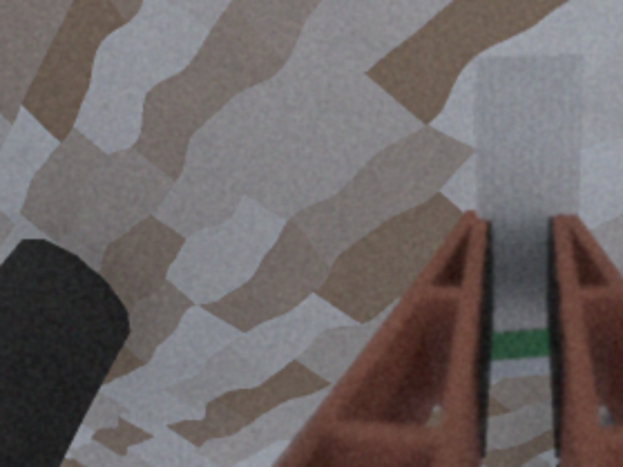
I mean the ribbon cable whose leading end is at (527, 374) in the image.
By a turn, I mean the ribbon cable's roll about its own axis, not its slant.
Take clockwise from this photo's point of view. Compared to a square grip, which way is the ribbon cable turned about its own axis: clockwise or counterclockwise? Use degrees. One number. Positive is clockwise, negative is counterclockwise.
-7
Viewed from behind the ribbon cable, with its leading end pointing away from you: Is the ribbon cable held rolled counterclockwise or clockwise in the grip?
Counterclockwise
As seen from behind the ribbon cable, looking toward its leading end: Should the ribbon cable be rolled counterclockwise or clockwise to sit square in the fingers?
Clockwise
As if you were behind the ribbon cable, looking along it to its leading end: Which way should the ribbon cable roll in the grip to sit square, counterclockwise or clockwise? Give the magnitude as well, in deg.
7 degrees clockwise
